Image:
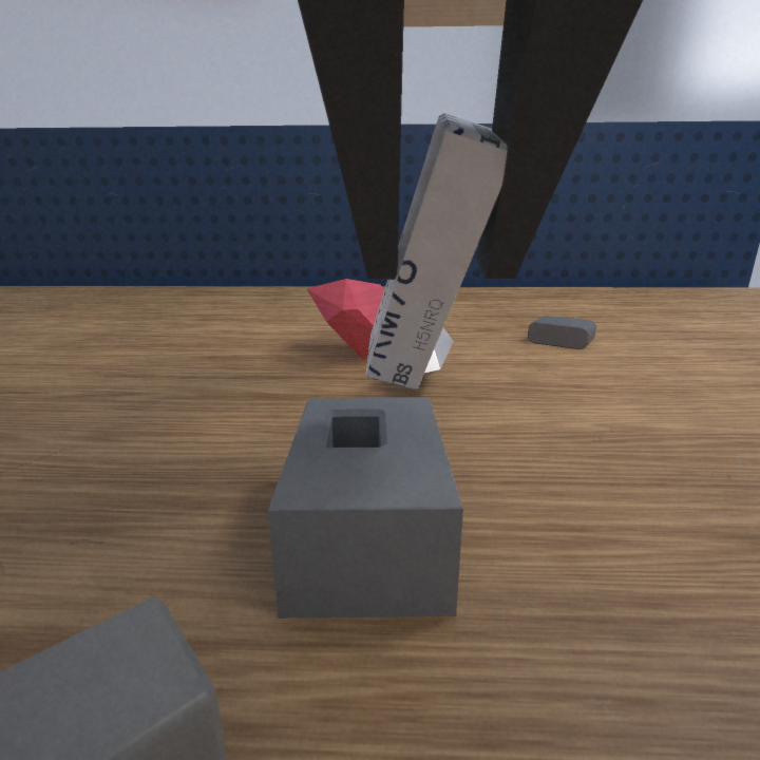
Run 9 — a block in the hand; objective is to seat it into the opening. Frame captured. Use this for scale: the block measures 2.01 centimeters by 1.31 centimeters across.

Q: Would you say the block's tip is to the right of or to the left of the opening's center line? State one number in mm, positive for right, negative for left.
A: 10.0
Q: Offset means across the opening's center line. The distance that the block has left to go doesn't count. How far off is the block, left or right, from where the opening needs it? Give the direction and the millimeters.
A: 10.0 mm right
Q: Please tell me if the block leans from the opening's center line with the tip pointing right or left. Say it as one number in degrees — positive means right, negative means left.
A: -15.5
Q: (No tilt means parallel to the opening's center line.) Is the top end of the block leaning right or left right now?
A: Right
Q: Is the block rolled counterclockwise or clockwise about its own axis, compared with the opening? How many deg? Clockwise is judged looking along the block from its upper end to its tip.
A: clockwise, 1.1°
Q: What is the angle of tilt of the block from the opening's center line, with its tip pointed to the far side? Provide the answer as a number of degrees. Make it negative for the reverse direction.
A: 17.5
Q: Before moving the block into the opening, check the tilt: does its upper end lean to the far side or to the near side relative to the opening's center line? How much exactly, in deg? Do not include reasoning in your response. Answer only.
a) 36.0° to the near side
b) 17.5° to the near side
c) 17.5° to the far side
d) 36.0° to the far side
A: b
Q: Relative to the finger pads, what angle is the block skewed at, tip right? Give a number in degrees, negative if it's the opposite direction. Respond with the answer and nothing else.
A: -15.9
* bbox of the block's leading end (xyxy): [367, 338, 414, 389]
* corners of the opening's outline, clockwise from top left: (331, 411), (379, 411), (380, 444), (324, 444)
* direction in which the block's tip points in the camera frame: [-0.27, 0.77, 0.57]
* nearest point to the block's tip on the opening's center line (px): (352, 362)
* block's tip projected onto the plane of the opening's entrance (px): (391, 426)
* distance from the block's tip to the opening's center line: 10.0 mm
